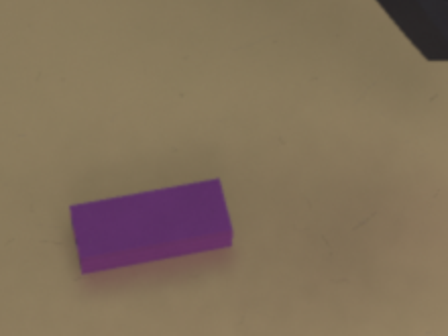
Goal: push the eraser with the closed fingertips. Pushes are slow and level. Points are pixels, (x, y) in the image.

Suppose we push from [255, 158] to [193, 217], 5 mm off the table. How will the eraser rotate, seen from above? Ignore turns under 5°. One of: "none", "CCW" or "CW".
CW
